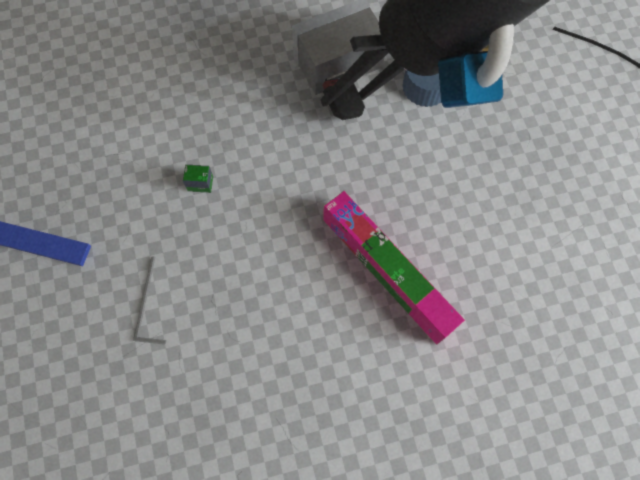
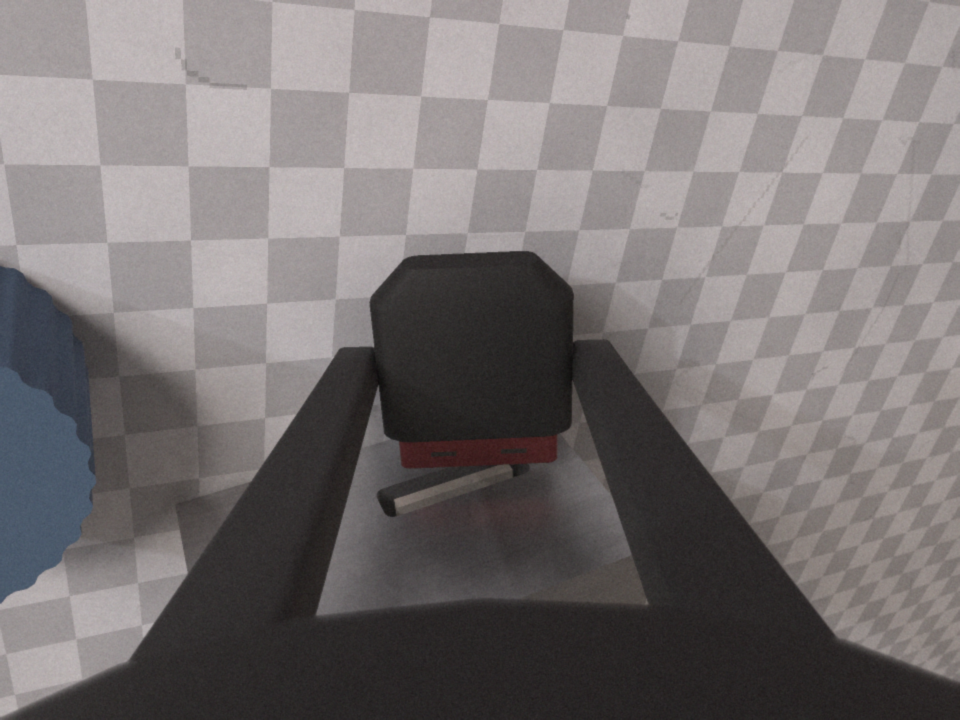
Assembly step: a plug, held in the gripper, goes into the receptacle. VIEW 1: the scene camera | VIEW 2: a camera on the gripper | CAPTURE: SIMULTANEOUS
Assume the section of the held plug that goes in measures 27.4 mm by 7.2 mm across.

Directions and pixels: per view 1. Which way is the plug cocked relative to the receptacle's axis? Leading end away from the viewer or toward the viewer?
Toward

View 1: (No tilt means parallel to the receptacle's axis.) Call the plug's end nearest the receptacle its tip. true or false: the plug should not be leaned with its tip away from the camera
false

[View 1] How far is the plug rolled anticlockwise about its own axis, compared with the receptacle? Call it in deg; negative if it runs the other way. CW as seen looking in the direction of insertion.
-23

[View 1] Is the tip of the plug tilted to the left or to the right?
The tip is tilted to the right.

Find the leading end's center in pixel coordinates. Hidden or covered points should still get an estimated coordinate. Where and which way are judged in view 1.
(335, 81)

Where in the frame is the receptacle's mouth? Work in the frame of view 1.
(338, 75)

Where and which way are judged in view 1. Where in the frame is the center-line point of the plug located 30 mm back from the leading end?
(349, 110)

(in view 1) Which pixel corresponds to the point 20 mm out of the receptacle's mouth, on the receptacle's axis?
(348, 93)

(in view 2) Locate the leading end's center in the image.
(479, 454)

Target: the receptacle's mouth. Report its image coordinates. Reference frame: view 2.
(454, 480)

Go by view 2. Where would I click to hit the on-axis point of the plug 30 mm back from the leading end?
(471, 299)

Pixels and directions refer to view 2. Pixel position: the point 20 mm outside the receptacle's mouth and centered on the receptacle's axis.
(448, 391)

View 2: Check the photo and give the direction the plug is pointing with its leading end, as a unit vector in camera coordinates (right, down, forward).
[0.04, 0.89, 0.46]

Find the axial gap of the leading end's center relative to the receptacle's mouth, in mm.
4 mm

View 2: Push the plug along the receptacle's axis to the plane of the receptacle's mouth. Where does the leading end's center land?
(479, 471)

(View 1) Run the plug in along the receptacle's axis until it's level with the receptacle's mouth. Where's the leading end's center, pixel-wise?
(333, 77)

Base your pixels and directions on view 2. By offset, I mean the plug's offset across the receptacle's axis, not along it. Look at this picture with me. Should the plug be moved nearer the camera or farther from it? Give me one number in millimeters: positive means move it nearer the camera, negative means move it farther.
+2 mm
